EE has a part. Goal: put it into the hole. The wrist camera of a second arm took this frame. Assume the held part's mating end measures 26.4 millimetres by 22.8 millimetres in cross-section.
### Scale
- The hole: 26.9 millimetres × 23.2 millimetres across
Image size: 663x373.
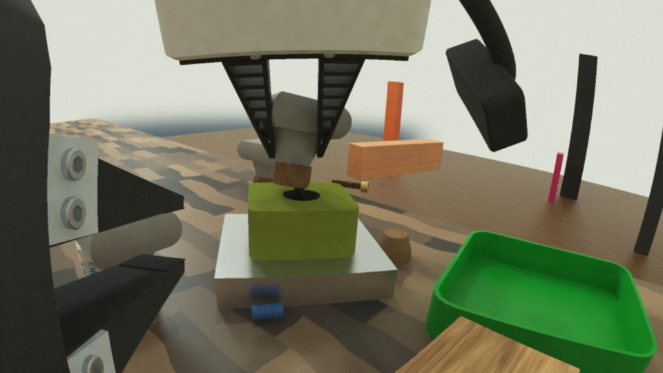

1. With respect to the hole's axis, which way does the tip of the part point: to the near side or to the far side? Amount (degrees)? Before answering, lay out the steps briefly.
If it were straight, the part would be seen about 74° from end-on
It's seen about 87° from end-on
Its top leans 87 - 74 = 13° to the far side, so its tip points to the near side
Answer: 13 degrees to the near side

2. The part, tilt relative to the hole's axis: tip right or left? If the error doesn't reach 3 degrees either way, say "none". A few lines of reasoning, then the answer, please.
Tip at [290, 186]
50 mm back along its center line: [302, 105]
If it were straight, that would be at [293, 103]
The difference has a component of 9.2 px right
At about 1.67 px/mm, that's 9.2 / 1.67 = 5.5 mm
Its top leans asin(5.5 / 50) = 6° that way, so its tip points left
Answer: left

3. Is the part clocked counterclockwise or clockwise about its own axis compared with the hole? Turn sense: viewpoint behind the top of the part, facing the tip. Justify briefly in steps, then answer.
Across its tip, its midline runs from [275, 184] to [304, 187]
Matched to the hole, that would run from [274, 183] to [306, 188]
So it's rolled about 17° counterclockwise
Answer: counterclockwise

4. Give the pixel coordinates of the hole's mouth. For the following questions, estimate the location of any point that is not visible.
[301, 194]

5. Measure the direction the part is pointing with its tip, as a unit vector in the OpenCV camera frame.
[-0.15, 0.99, 0.03]

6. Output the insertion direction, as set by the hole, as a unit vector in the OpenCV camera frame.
[-0.06, 0.96, 0.28]

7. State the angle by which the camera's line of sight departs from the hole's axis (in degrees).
72

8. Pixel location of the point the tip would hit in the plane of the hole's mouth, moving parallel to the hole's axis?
[290, 194]

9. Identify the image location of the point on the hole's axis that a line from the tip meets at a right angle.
[302, 186]

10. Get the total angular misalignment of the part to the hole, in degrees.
15
